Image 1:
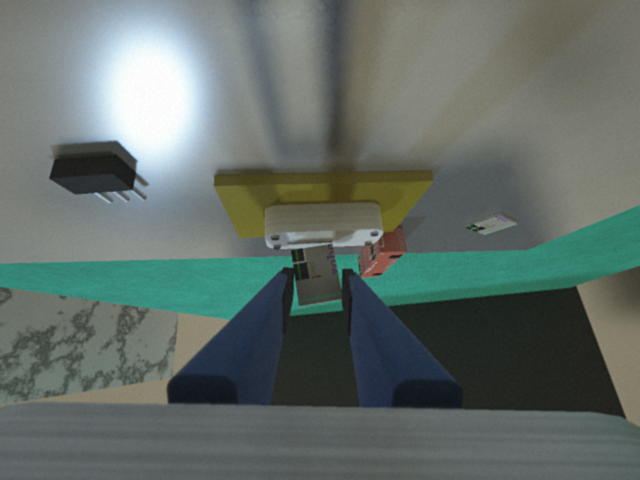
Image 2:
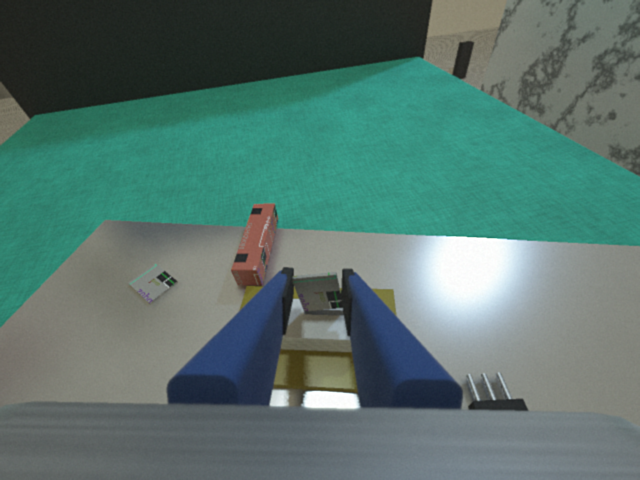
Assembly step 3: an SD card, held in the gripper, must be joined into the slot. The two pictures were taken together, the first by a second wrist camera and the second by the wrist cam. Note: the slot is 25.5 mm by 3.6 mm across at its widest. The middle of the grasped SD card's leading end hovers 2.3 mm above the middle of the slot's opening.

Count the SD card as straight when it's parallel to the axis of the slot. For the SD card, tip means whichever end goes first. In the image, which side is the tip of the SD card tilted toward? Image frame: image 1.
Left
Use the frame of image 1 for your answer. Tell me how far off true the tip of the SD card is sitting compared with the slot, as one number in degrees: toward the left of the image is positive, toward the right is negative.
6°
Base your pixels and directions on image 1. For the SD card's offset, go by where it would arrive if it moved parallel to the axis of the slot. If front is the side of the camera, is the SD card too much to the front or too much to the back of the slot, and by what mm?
Too much to the back, 1 mm.
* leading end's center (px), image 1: (311, 247)
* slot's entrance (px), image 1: (310, 242)
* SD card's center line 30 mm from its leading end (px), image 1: (320, 299)
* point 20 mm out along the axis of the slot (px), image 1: (312, 276)
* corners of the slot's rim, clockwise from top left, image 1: (287, 242), (332, 240), (331, 242), (287, 244)
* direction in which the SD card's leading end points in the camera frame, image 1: [-0.17, -0.93, 0.33]
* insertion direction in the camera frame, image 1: [-0.07, -0.94, 0.35]
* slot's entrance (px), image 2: (325, 312)
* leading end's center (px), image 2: (323, 308)
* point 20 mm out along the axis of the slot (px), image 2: (322, 293)
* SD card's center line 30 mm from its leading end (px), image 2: (314, 277)
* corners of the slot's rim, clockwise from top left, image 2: (304, 309), (346, 310), (346, 315), (303, 314)
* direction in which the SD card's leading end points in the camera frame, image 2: [0.17, 0.70, 0.69]
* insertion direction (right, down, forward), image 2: [0.07, 0.70, 0.71]
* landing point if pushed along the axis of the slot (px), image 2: (323, 310)
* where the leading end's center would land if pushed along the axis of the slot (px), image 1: (311, 243)
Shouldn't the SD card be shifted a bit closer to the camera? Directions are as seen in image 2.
Yes
